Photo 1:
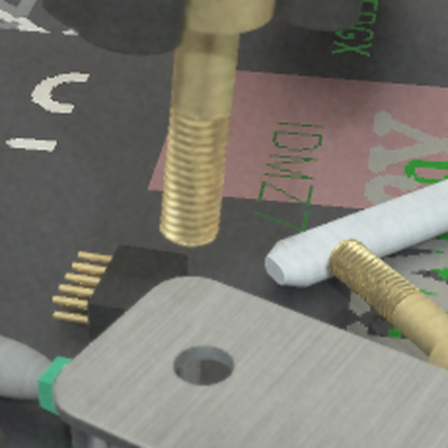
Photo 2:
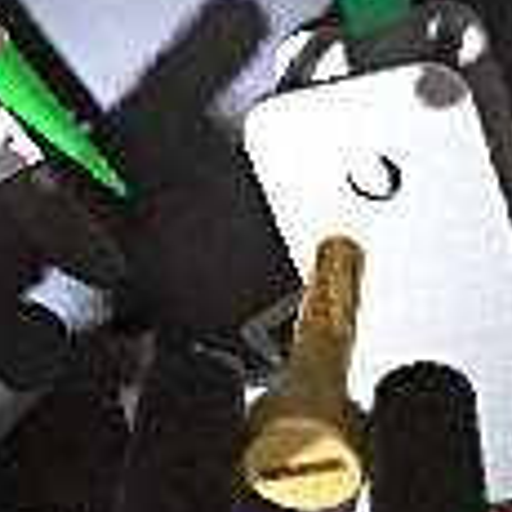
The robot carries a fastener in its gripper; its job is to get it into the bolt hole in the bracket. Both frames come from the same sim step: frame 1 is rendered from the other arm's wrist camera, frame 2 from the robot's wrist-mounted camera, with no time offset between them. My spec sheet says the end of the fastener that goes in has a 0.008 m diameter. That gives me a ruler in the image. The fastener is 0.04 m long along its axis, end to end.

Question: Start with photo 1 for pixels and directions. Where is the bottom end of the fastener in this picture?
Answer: (189, 230)
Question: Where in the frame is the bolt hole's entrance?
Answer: (203, 365)
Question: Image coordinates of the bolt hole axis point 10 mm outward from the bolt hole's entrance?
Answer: (203, 311)
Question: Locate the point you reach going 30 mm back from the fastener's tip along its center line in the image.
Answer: (208, 31)
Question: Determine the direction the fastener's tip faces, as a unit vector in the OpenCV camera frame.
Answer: [-0.12, 0.79, 0.60]
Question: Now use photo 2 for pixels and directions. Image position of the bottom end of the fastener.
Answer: (339, 254)
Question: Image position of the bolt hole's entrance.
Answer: (375, 178)
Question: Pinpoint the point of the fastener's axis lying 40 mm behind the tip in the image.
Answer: (302, 467)
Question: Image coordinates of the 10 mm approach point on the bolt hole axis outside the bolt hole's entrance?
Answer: (364, 212)
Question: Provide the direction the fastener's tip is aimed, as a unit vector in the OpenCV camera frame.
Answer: [0.11, -0.61, 0.79]
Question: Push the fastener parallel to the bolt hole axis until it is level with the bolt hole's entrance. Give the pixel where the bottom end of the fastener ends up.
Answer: (367, 169)
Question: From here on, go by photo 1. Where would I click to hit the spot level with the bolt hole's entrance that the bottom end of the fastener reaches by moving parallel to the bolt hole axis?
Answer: (191, 363)
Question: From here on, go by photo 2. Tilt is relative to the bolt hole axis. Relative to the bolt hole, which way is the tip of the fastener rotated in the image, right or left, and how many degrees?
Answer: Left, 5 degrees
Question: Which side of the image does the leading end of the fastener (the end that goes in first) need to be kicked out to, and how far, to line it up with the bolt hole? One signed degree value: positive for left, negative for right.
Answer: -5°
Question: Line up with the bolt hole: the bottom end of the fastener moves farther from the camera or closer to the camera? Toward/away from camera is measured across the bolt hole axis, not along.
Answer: farther
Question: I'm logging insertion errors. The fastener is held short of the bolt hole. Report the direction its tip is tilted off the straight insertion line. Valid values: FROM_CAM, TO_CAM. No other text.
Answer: TO_CAM
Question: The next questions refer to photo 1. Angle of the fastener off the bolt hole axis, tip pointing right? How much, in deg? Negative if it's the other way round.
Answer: -5
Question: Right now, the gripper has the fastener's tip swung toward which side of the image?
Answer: Left
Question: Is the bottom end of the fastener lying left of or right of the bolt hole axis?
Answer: left
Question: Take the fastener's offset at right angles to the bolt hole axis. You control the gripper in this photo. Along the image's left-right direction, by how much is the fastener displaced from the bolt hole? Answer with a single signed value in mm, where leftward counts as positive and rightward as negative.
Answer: +2 mm
